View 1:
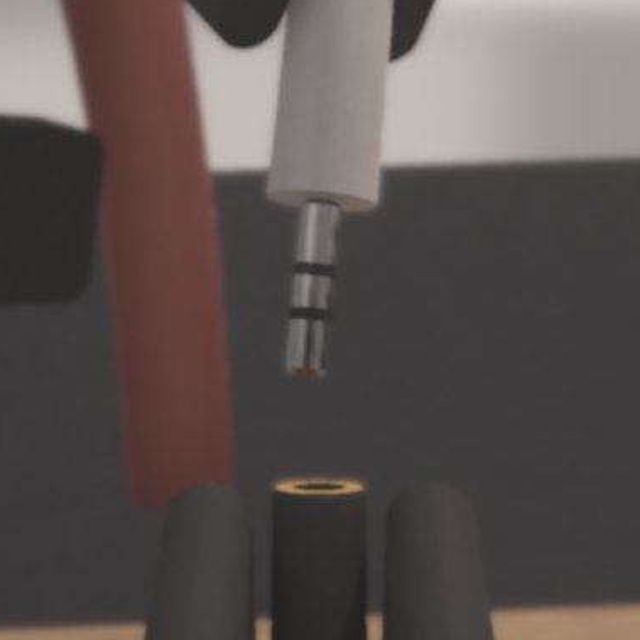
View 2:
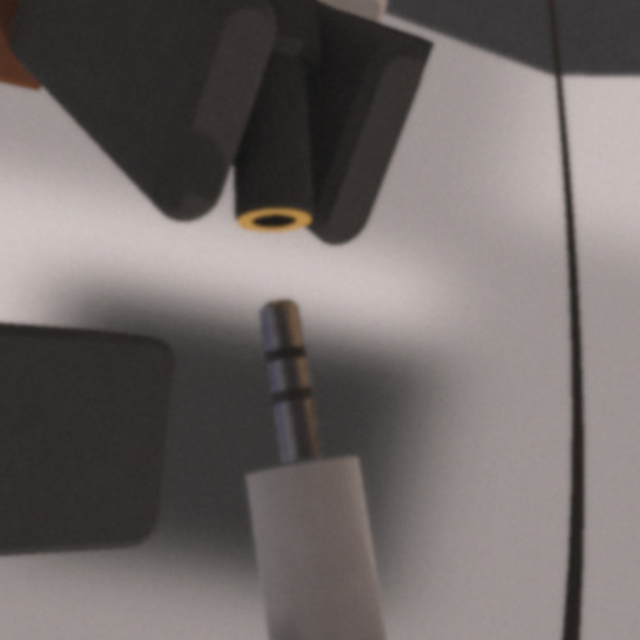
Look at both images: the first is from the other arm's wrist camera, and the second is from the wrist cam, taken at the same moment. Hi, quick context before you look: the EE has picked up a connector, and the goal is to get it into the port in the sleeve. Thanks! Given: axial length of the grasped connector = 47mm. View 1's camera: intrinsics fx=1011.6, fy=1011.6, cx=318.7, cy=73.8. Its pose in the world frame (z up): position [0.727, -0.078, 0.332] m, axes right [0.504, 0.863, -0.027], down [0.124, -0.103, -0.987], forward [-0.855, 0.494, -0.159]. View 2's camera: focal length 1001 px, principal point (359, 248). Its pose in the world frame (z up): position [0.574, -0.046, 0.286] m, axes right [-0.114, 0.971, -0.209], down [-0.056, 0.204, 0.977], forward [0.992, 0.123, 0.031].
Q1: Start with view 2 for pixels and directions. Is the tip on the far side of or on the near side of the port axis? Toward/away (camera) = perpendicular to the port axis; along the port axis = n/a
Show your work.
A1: View 2: tip at (278, 302), port at (274, 220)
View 1: tip at (305, 375), port at (319, 487)
Let g be the gap along the axis, d the offset away from view 2's camera, and s the offset to the right in view 2
s ≈ 0.0 mm
In view 2 it looks 7.1 mm out along the axis: 0.95 g + 0.31 d = 7.1
In view 1 it looks -1.1 mm across the axis (right is positive): 0.56 d + 0.83 s = -1.1
Solving: g = 8.1 mm, d = -2.0 mm
Answer: Near side

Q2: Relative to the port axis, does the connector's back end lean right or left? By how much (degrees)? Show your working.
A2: Tip at (278, 302)
20 mm back along its center line: (313, 540)
If it were straight, that would be at (288, 543)
The difference has a component of 25.0 px right
At about 12.38 px/mm, that's 25.0 / 12.38 = 2.0 mm
Its back end leans asin(2.0 / 20) = 6° that way, so its tip points left
Answer: 6° right

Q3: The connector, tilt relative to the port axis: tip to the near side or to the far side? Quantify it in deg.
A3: 1° to the near side
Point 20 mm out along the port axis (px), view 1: (319, 222)
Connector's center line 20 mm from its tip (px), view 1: (328, 131)
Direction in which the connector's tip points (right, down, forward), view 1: [-0.09, 0.95, -0.29]
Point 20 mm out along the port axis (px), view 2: (283, 444)
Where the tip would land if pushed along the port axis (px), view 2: (274, 213)
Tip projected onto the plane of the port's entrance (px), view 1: (304, 484)

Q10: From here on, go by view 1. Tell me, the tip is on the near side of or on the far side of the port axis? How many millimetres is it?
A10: 1.7 mm to the far side

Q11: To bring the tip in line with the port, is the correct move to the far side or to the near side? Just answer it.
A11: Near side
